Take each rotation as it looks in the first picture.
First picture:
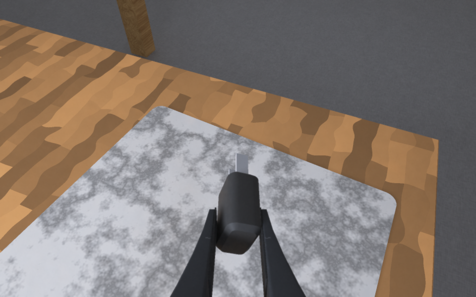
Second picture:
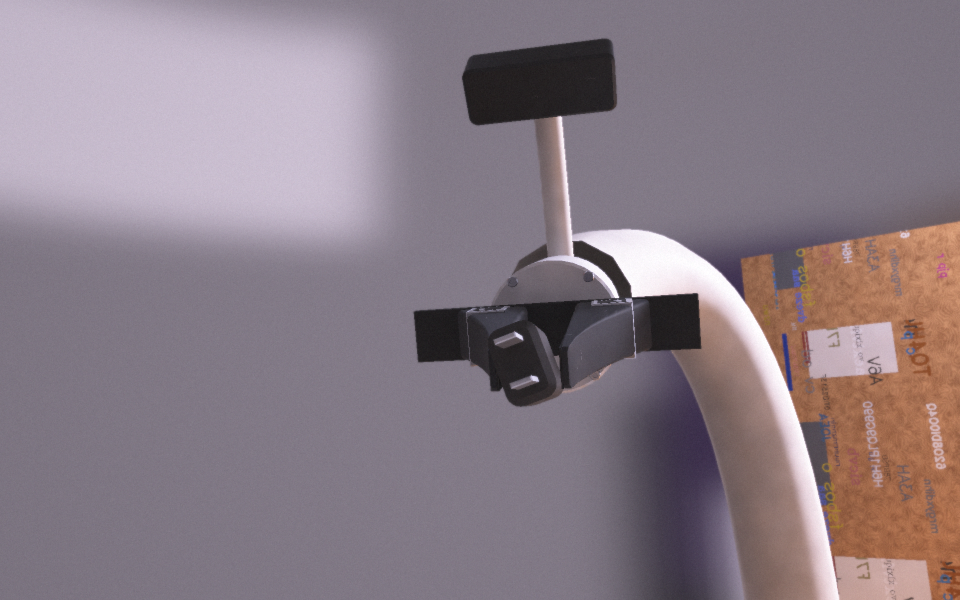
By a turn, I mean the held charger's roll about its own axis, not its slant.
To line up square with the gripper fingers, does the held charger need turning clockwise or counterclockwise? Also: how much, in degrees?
counterclockwise, 18°
